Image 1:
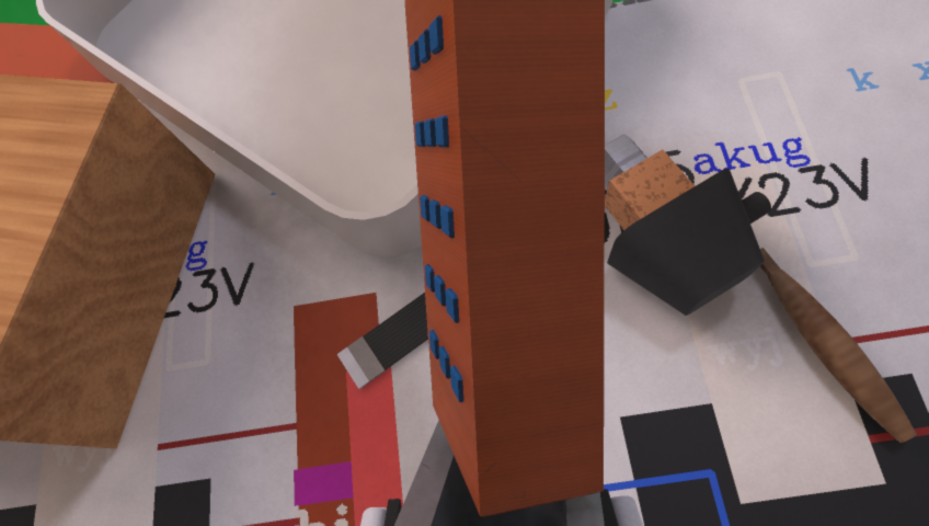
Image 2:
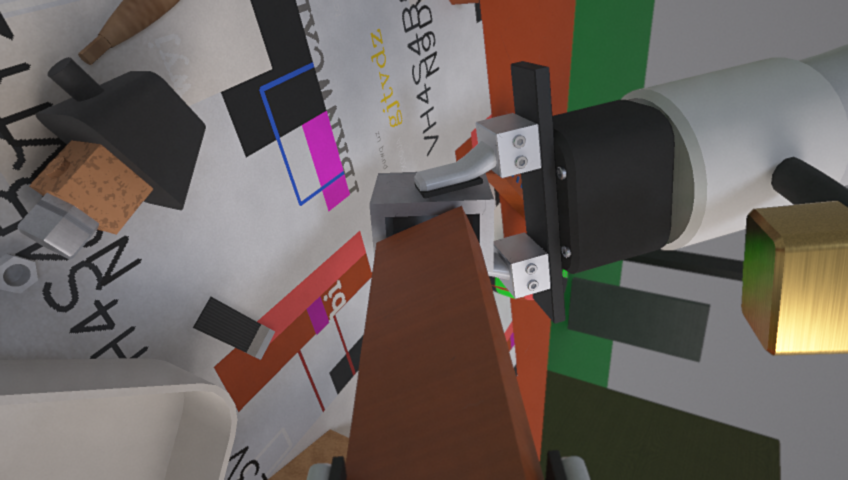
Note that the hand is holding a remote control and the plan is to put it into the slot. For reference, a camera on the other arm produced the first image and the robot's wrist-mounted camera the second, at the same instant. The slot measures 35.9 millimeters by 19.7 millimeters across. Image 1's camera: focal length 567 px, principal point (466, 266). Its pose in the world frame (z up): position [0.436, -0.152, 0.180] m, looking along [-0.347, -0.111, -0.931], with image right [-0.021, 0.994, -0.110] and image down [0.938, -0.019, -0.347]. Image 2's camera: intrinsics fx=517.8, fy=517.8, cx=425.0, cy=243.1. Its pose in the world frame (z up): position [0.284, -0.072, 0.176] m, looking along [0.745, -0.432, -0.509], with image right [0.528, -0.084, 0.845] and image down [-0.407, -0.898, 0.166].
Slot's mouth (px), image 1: (506, 472)
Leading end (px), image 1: (505, 447)
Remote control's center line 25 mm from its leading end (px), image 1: (500, 307)
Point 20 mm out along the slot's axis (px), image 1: (504, 361)
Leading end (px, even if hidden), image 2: (428, 243)
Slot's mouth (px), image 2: (433, 239)
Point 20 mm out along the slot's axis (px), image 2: (433, 262)
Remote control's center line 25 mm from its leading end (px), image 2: (431, 276)
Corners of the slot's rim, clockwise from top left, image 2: (384, 217), (479, 213), (479, 260), (388, 263)
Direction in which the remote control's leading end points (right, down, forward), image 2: [-0.02, -0.44, 0.90]
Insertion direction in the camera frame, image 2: [0.00, -0.42, 0.91]
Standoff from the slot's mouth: 4 mm
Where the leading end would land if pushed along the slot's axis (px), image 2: (428, 239)
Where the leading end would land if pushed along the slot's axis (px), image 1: (506, 466)

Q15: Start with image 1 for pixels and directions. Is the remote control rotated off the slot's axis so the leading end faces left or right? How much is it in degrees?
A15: Right, 1°

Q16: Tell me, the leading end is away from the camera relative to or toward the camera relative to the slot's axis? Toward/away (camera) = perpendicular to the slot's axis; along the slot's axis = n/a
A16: Away

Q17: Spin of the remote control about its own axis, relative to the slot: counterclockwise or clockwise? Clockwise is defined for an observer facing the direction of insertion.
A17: Counterclockwise

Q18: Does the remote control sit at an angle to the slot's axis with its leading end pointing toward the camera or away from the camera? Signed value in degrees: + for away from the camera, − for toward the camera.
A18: 1

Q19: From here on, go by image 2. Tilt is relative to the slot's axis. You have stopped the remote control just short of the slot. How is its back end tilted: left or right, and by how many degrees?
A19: Right, 2°

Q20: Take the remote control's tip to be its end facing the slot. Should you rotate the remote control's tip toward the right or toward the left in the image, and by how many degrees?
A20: Toward the right, 2°

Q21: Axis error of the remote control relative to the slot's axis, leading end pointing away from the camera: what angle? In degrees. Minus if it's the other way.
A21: -1
